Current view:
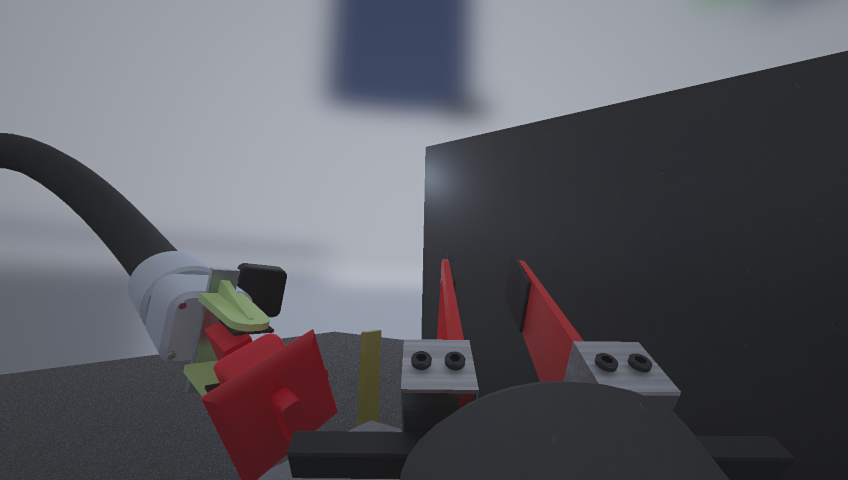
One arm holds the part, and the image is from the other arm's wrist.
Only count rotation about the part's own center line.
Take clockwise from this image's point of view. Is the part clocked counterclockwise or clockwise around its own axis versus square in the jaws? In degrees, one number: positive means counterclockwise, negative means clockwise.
29
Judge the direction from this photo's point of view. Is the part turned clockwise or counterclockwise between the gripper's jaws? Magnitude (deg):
29 deg counterclockwise
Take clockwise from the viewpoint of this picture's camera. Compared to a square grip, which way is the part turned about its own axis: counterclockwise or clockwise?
counterclockwise
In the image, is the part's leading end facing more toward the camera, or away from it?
toward
